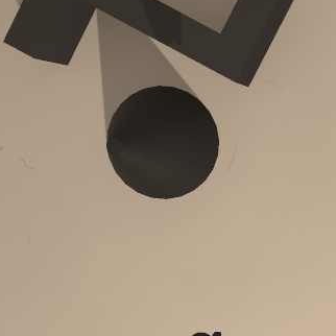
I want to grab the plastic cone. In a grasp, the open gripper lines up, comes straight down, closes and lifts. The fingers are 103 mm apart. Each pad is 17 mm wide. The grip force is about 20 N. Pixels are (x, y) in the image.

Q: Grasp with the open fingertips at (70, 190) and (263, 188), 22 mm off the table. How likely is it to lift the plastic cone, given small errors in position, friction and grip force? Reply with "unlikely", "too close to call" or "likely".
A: unlikely
